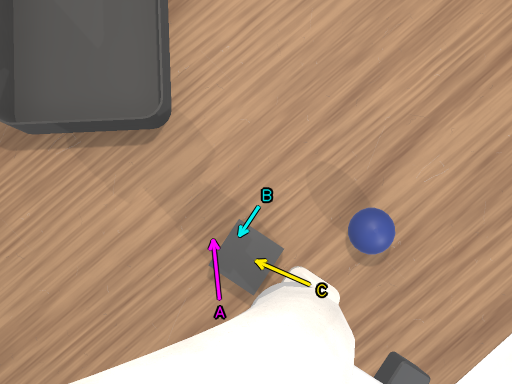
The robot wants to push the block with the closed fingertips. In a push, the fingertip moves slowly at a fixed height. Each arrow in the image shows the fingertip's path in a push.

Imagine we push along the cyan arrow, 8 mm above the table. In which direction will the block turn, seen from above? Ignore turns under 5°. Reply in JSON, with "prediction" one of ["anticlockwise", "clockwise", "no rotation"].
{"prediction": "anticlockwise"}
